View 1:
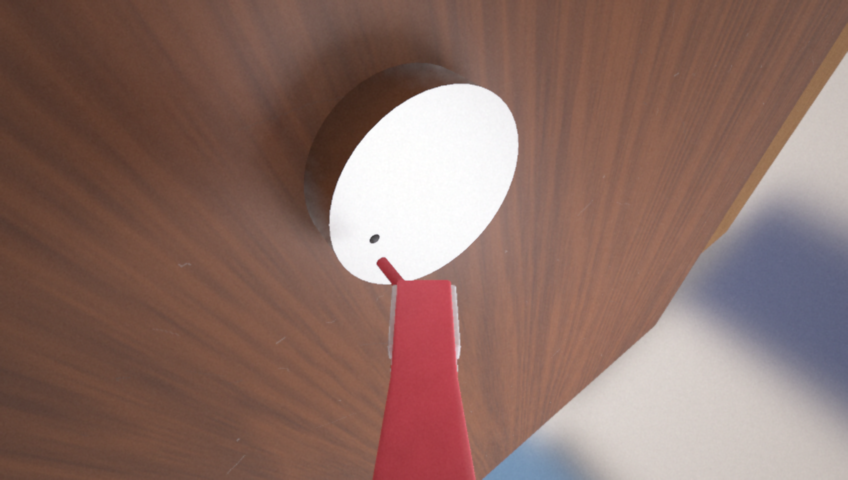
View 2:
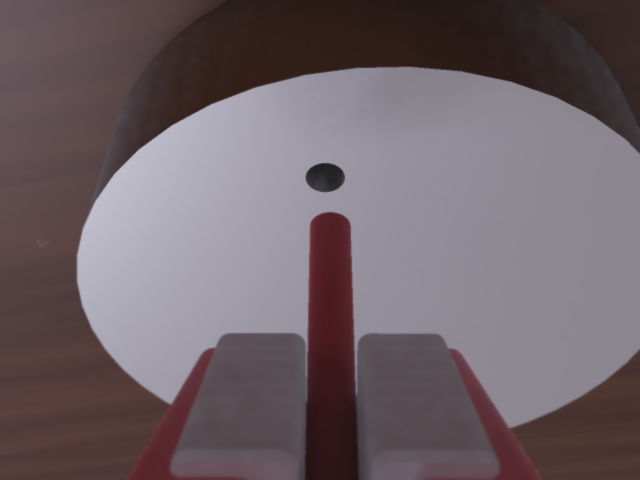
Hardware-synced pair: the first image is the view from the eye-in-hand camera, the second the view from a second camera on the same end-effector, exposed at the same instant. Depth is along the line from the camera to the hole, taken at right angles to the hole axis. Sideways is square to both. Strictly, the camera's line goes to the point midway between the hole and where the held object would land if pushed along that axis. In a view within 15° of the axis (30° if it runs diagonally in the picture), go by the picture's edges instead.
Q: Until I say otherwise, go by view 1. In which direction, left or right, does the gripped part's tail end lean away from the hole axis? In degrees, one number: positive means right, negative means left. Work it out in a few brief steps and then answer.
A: Tip at [381, 261]
10 mm back along its center line: [396, 280]
If it were straight, that would be at [396, 280]
The difference has a component of 0.0 px left
At about 3.06 px/mm, that's 0.0 / 3.06 = 0.0 mm
Its tail end leans asin(0.0 / 10) = 0° that way
Final answer: 0

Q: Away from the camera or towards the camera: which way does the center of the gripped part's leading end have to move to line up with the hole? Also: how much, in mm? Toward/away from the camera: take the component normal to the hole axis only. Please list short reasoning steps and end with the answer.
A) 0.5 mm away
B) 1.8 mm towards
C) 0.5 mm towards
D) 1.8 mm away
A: View 1: tip at [381, 261], hole at [374, 238]
View 2: tip at [330, 226], hole at [325, 177]
Let g be the gap along the axis, d the offset away from view 1's camera, and s the offset to the right in view 1
s ≈ -3.2 mm
In view 1 it looks 7.5 mm out along the axis: 0.75 g + 0.66 d + 0.01 s = 7.5
In view 2 it looks 0.5 mm across the axis (right is positive): -0.93 d + 0.38 s = 0.5
Solving: g = 11.7 mm, d = -1.8 mm
Final answer: D

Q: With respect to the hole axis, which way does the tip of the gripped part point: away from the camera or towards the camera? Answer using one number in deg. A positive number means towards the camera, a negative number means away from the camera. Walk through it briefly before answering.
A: Tip at [381, 261]
10 mm back along its center line: [396, 280]
If it were straight, that would be at [396, 280]
The difference has a component of 0.0 px away from the camera
At about 1.74 px/mm, that's 0.0 / 1.74 = 0.0 mm
Its tail end leans asin(0.0 / 10) = 0° that way
Final answer: 0

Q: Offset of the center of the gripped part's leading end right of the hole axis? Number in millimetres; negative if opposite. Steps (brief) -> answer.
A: Tip at [381, 261], hole at [374, 238]
Gap along the axis ≈ 11.7 mm
Pushed straight in, it lands at [365, 241]
Its miss has a component of 8.8 px left
Scale that way ≈ 2.76 px/mm
Offset = 8.8 / 2.76 = 3.2 mm
Final answer: -3.2
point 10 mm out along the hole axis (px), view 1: [388, 255]
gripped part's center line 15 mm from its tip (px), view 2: [330, 343]
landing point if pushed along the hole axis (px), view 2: [329, 154]
